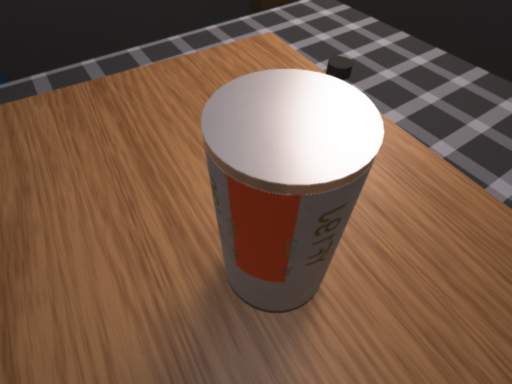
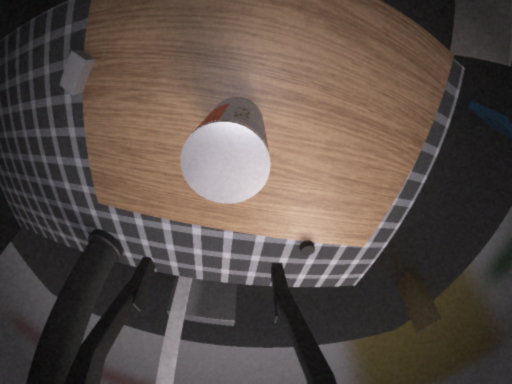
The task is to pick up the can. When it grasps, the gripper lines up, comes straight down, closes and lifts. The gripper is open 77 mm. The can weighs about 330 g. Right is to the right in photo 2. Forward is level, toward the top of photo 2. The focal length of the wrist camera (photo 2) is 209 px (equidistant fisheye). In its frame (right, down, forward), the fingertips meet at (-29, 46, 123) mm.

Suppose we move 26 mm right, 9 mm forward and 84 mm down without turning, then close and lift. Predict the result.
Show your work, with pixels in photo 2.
Open fingertips: (209, 183) and (294, 183)
Their height above the table: 95 mm
Way in: a finger hits the can at (203, 196).
Answer: A finger hits the can on the way in.

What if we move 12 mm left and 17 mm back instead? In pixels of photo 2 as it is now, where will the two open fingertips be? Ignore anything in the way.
(147, 274) and (252, 281)

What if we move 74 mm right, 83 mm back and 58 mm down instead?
(260, 268) and (328, 265)

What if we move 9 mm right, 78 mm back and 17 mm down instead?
(195, 297) and (275, 299)

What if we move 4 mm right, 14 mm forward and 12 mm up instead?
(146, 263) and (281, 269)
